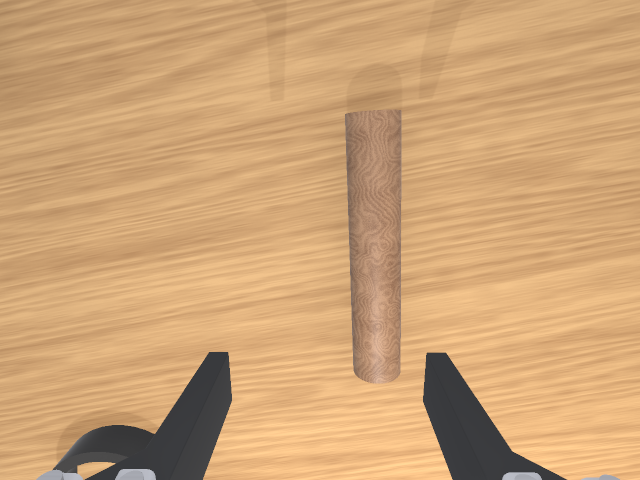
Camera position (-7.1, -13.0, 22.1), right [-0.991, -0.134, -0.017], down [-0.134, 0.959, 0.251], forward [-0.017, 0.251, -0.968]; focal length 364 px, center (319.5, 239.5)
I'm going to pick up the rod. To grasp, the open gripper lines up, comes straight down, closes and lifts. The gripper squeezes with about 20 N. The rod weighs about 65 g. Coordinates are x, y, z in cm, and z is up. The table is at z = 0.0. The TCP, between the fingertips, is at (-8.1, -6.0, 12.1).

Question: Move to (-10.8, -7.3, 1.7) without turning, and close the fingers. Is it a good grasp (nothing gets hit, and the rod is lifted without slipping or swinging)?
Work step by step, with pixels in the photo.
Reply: Open fingertips: (322, 254) and (427, 254)
Their height above the table: 1.7 cm
Way in: clear.
The fingers overlap it by 1.2 cm from their tips.
Width at the pads: 2.9 cm
Once gripped, the pads press on it about 10° from head-on.
Weight: about 65 g
Center of mass: (374, 252), 0.0 cm horizontally from the middle of where it's gripped
The pads can hold that.
Answer: Yes.

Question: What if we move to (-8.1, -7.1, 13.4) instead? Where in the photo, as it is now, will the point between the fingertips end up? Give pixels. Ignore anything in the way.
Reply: (331, 373)

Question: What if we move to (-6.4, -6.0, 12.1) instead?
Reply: (272, 370)

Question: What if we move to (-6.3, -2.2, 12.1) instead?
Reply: (259, 468)

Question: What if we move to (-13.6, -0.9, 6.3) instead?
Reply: (421, 408)

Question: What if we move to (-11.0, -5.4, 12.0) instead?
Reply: (414, 405)

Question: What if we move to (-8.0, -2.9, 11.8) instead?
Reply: (311, 450)

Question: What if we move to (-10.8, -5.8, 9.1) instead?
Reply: (393, 346)
